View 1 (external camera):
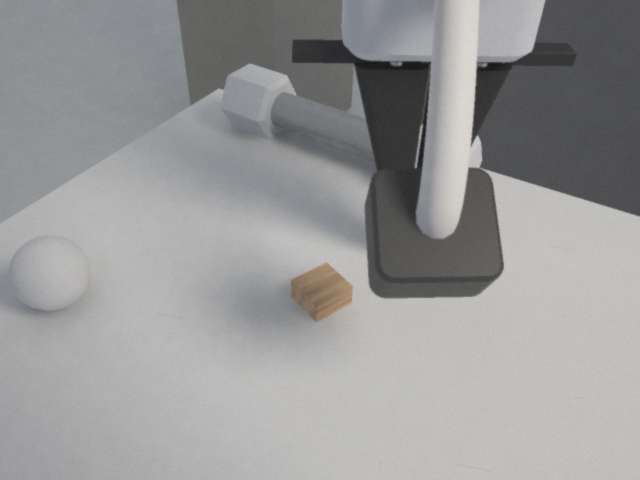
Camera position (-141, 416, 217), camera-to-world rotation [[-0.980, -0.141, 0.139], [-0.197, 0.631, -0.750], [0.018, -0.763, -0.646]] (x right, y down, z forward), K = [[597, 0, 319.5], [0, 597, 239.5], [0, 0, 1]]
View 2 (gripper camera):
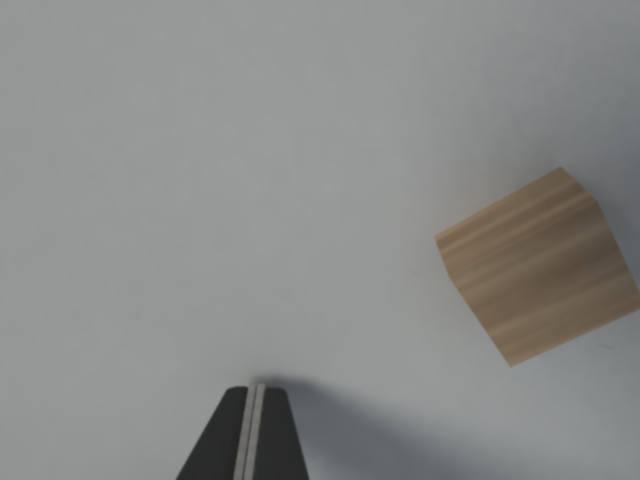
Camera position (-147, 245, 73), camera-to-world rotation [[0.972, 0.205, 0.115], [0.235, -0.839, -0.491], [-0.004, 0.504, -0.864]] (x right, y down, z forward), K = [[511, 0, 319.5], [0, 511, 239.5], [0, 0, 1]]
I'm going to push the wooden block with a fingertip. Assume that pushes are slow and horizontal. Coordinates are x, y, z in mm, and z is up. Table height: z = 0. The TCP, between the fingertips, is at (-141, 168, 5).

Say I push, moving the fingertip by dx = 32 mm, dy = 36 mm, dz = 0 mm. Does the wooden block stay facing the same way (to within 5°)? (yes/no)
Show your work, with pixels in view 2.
The push goes from (258, 403) to (485, 287).
In view 2, it goes mostly right.
The center of mass is at (534, 269). Projected to the push's height, it's at (531, 264).
The push's line passes through the center of mass.
Pushing right, through the center of mass, slides it with almost no turn.
Answer: yes
